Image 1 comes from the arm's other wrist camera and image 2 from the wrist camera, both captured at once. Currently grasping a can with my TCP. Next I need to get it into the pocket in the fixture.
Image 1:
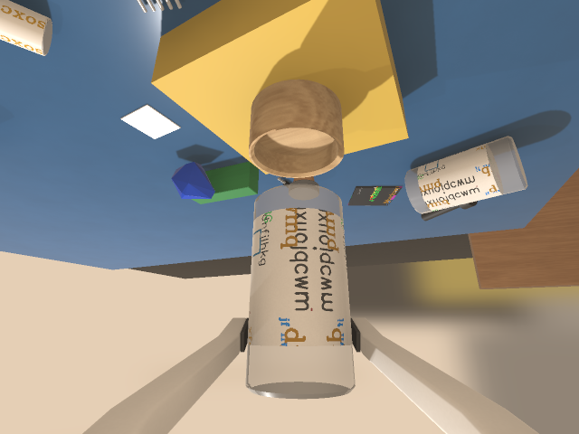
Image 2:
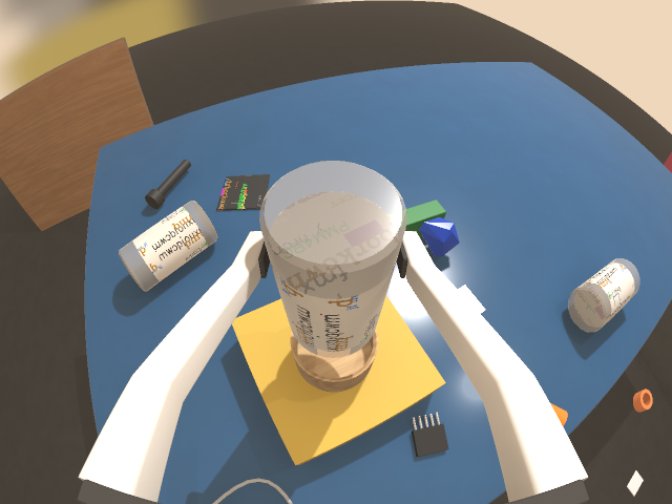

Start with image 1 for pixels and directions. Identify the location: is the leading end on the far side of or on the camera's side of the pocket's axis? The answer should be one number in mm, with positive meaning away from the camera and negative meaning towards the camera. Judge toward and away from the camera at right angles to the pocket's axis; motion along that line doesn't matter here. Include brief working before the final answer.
Image 1: leading end at [297, 202], pocket at [296, 156]
Image 2: leading end at [333, 316], pocket at [334, 339]
Let g be the gap along the axis, d the offset away from image 1's camera, and s the offset to the right in image 1
s ≈ 0.9 mm
In image 1 it looks 27.5 mm out along the axis: 0.85 g + 0.52 d = 27.5
In image 2 it looks 13.4 mm out along the axis: 0.36 g + 0.93 d - 0.05 s = 13.4
Solving: g = 30.8 mm, d = 2.5 mm
Answer: 2.5
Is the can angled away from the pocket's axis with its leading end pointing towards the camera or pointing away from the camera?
away
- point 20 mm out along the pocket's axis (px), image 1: [296, 184]
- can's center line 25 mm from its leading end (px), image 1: [298, 242]
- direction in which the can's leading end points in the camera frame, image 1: [0.00, -0.93, 0.37]
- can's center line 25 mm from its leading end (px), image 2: [333, 298]
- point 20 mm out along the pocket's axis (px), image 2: [334, 327]
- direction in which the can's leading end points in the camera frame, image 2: [0.00, 0.56, 0.83]
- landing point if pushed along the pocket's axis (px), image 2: [333, 335]
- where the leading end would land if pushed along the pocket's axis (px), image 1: [297, 158]
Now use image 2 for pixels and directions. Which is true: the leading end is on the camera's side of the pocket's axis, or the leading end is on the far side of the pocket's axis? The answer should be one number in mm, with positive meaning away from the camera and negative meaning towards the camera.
2.7
